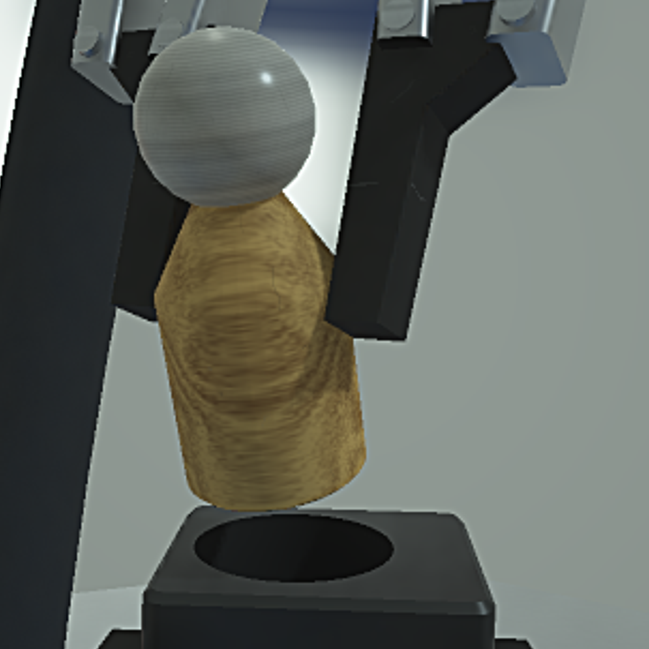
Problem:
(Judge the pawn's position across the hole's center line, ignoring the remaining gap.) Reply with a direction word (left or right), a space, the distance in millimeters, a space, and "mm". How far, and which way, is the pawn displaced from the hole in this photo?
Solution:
left 2.7 mm
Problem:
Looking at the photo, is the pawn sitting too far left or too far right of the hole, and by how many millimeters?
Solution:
Too far left, 2.7 mm
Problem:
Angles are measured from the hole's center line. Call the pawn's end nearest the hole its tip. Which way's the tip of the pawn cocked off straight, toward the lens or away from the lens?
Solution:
Away
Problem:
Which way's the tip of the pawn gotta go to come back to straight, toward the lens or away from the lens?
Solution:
Toward
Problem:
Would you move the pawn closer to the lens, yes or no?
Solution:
No
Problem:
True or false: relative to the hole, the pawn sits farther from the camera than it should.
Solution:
False
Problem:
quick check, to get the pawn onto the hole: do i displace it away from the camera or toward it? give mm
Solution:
away from the camera, 4.9 mm
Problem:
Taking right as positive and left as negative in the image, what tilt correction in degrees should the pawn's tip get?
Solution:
-9°
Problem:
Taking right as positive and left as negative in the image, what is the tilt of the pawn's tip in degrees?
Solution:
9°
